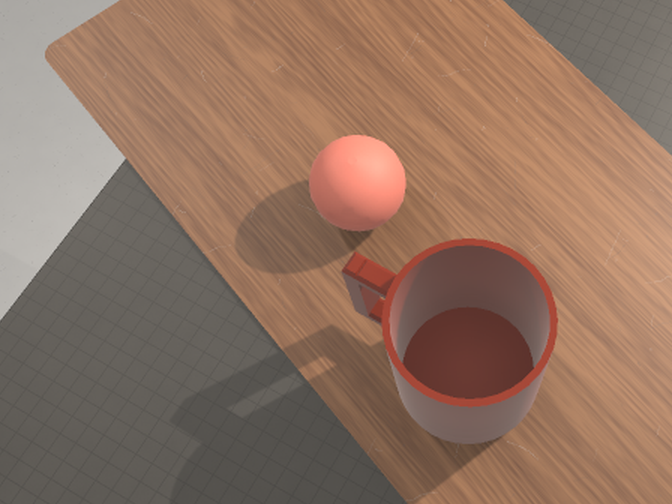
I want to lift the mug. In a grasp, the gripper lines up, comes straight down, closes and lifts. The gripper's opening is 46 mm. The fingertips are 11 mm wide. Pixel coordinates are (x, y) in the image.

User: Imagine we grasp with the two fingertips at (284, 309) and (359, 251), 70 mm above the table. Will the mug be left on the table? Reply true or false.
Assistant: true
